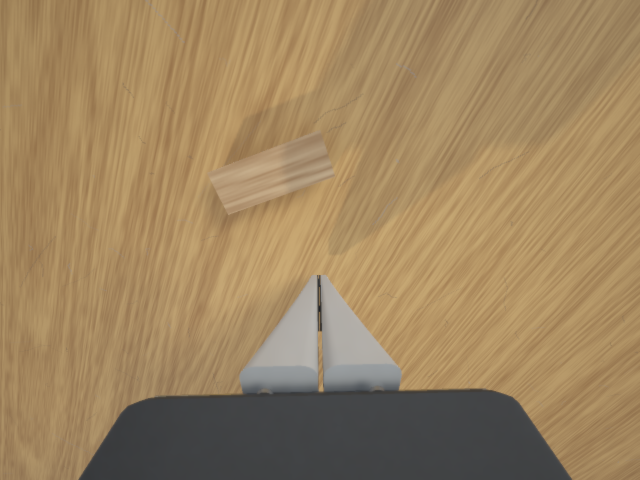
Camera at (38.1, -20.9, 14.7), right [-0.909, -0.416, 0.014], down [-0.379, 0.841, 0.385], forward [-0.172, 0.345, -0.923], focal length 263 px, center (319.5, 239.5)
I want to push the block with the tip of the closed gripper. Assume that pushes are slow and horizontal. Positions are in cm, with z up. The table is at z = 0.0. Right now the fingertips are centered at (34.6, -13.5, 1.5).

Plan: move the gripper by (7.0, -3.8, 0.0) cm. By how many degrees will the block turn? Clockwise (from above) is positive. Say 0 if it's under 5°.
42

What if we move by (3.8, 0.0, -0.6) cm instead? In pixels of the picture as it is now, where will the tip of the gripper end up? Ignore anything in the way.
(259, 252)

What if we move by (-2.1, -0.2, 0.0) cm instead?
(353, 290)
